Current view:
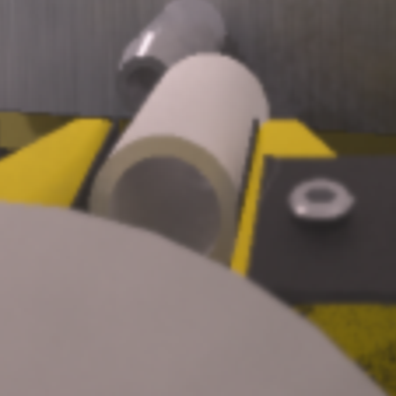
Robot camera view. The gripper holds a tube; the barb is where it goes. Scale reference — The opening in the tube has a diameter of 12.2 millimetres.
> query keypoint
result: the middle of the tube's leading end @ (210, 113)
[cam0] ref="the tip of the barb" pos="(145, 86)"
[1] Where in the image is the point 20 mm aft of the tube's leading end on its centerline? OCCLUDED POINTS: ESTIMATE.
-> (185, 168)

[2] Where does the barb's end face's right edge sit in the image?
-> (176, 89)

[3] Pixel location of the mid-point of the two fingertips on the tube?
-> (186, 137)

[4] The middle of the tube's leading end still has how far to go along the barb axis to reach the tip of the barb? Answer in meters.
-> 0.0032 m

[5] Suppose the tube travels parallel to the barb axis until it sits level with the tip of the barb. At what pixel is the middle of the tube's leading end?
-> (215, 104)

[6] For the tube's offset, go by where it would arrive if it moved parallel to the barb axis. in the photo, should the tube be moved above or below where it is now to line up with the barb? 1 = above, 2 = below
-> 1

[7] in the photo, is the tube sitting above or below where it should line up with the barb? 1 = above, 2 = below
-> 2

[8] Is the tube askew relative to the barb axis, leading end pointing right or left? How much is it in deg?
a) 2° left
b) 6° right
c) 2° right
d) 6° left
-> d

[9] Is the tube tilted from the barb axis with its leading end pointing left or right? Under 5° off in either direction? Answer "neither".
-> left

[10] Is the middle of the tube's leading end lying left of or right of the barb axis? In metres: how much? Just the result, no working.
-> 0.0105 m right

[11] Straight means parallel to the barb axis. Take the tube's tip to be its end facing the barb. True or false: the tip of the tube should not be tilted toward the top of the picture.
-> False
